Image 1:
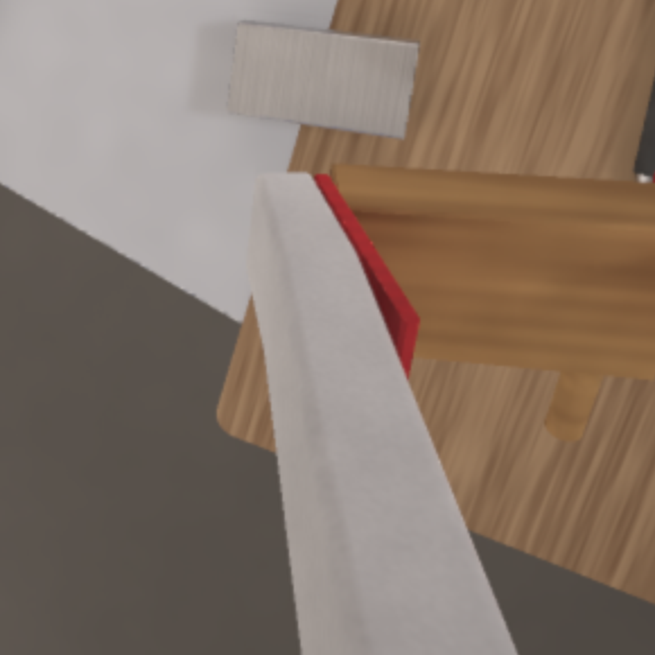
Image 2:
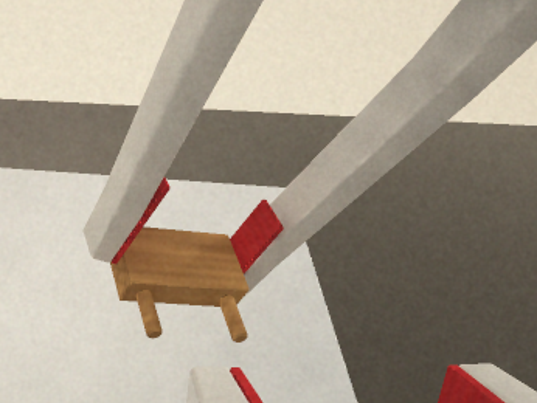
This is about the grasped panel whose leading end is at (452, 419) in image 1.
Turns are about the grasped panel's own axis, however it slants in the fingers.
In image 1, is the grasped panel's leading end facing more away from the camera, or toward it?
Away
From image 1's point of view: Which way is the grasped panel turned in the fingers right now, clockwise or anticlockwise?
Clockwise
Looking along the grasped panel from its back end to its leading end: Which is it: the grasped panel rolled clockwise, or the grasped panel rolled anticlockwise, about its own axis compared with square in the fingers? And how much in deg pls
Clockwise, 12 degrees
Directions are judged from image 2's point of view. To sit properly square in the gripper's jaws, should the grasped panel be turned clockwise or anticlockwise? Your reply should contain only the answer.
Clockwise
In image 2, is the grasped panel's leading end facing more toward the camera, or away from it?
Toward
